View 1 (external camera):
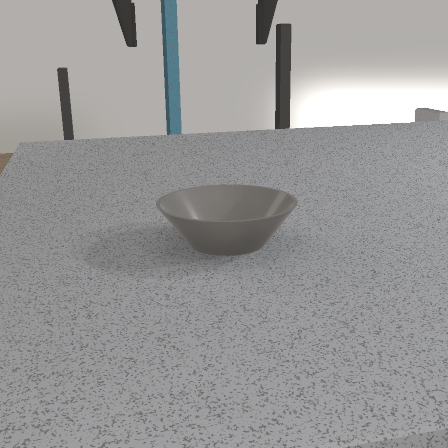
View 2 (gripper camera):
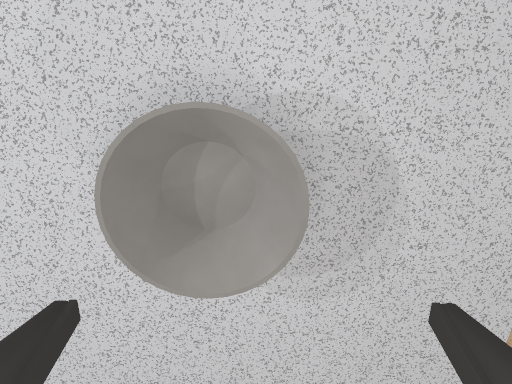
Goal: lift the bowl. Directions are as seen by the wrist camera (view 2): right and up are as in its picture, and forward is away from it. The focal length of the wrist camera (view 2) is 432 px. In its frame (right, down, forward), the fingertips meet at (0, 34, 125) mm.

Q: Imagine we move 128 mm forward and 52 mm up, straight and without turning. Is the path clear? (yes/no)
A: yes

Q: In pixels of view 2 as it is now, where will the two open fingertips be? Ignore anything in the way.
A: (169, 160) and (341, 161)

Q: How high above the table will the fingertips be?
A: 43 mm

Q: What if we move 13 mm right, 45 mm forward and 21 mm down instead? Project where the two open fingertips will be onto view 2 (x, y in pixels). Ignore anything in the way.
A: (158, 331) and (415, 333)

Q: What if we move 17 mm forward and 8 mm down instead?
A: (101, 319) and (408, 321)
